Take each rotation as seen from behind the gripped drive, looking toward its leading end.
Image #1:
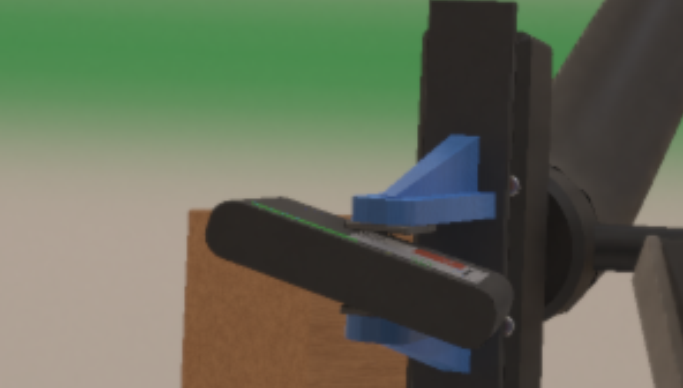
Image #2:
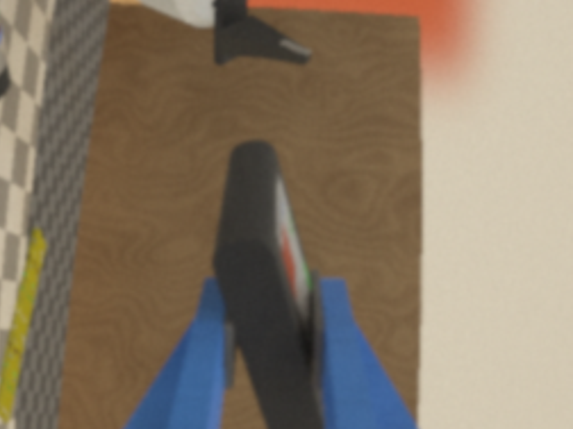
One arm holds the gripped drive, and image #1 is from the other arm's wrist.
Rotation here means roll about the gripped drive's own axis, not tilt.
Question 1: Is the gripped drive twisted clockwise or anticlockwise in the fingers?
Anticlockwise
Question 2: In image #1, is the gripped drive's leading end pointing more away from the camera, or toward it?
Toward
